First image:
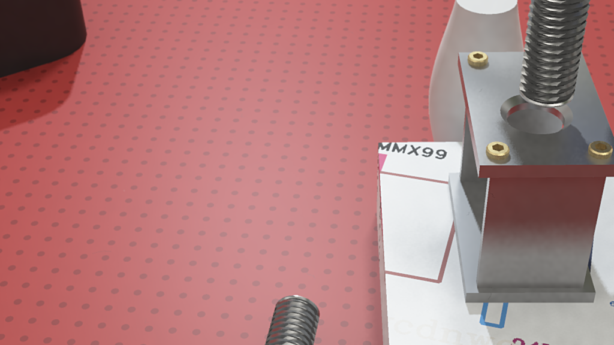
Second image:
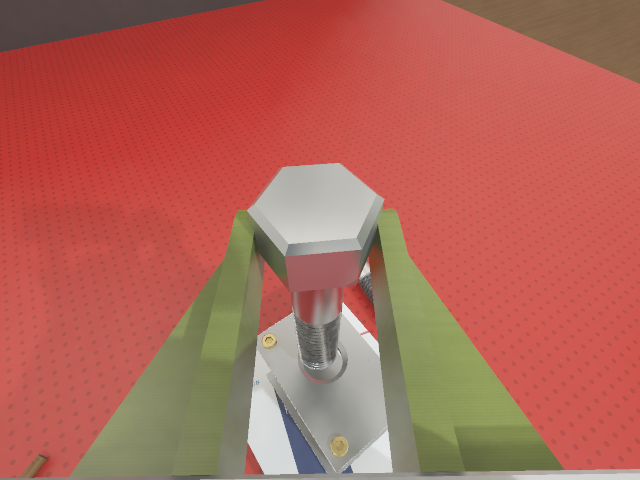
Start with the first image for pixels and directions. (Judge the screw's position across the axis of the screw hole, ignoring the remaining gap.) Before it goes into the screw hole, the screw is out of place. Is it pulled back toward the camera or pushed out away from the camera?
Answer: Pulled back
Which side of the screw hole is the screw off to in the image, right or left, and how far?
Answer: Right, 1.9 mm
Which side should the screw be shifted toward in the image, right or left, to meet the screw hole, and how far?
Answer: Left, 1.9 mm
